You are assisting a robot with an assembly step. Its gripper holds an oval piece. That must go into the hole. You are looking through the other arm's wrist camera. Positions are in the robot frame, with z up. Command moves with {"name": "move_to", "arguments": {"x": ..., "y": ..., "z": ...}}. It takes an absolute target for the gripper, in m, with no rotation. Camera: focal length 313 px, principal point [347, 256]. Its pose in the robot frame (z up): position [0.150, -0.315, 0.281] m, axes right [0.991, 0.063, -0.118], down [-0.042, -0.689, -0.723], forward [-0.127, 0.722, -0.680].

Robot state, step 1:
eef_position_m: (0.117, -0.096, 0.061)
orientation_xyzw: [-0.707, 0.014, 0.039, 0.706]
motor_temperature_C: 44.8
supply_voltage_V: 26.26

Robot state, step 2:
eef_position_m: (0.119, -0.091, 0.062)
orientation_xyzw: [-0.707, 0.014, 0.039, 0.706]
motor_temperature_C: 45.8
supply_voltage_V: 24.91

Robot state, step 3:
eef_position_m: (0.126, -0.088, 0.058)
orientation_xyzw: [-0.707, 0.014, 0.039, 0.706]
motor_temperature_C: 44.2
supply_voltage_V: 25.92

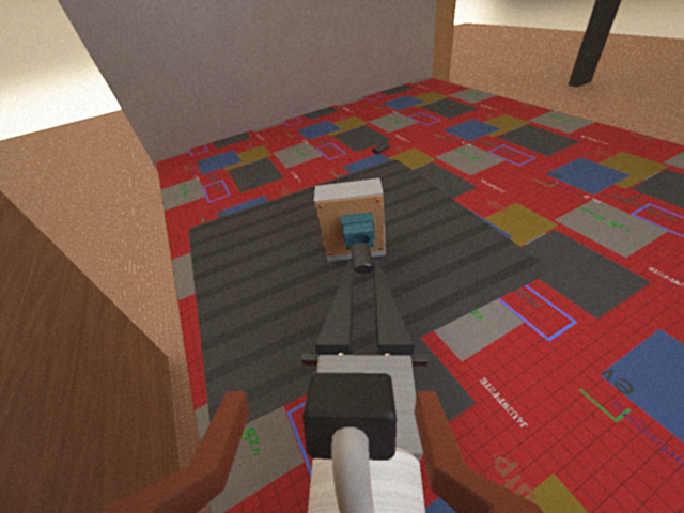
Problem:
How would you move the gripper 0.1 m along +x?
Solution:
{"name": "move_to", "arguments": {"x": 0.226, "y": -0.088, "z": 0.058}}
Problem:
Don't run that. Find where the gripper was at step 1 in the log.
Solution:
(0.117, -0.096, 0.061)
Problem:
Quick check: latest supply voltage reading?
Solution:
25.92 V
